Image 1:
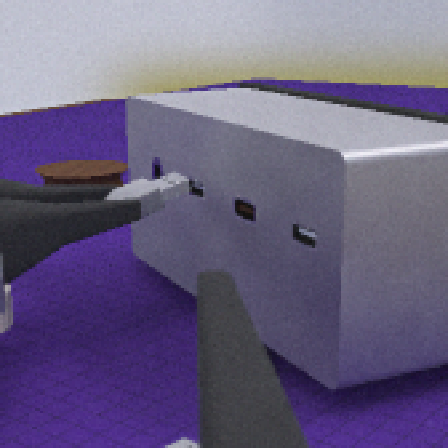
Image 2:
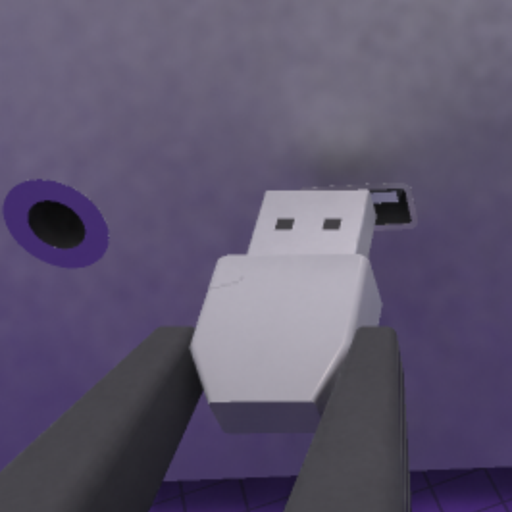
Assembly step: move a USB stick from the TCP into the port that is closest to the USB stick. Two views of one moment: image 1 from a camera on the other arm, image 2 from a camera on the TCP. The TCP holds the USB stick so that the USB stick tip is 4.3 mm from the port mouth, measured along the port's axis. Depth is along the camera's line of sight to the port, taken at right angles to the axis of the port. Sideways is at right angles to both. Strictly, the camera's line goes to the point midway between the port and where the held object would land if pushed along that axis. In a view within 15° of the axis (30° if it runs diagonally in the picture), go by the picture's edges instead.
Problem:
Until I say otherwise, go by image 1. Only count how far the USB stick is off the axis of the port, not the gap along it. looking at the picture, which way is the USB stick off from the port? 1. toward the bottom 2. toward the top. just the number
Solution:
2
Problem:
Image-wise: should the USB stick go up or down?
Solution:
Down
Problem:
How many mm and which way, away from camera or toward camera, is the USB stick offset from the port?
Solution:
1.9 mm away from the camera.
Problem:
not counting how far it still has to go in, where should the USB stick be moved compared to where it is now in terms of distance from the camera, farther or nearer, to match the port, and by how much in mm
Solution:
nearer, 1.9 mm
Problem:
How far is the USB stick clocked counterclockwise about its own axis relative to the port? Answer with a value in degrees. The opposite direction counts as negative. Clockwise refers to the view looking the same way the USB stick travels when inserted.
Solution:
-3
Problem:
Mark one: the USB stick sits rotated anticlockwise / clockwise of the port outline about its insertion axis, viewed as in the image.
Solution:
clockwise
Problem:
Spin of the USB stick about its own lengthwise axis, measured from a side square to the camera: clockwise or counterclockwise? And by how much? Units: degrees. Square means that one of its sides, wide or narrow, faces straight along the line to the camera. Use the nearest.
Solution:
Can't tell exactly from this view: somewhere between 56° clockwise and 18° clockwise. A closer look or another angle would help.
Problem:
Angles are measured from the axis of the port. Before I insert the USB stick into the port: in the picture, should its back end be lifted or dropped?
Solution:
Lifted
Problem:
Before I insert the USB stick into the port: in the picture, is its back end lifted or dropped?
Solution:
Dropped
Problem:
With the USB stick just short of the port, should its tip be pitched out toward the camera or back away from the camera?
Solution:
Back away from the camera
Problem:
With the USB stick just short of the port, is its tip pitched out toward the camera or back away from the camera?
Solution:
Out toward the camera
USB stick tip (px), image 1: (183, 180)
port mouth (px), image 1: (196, 189)
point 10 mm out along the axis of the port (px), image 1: (172, 192)
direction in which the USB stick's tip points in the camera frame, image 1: [0.88, -0.40, 0.28]
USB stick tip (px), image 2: (322, 203)
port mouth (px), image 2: (358, 208)
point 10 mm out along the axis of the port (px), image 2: (339, 250)
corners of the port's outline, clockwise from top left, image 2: (303, 193), (404, 187), (412, 223), (313, 228)
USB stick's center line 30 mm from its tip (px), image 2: (268, 414)
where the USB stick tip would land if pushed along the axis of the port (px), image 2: (330, 186)
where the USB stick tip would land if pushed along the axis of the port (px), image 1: (193, 179)
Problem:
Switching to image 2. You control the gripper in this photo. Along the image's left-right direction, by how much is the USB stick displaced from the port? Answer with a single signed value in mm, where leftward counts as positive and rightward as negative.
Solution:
+4.0 mm
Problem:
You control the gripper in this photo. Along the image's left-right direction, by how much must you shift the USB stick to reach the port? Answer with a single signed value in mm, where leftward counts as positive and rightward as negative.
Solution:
-4.0 mm
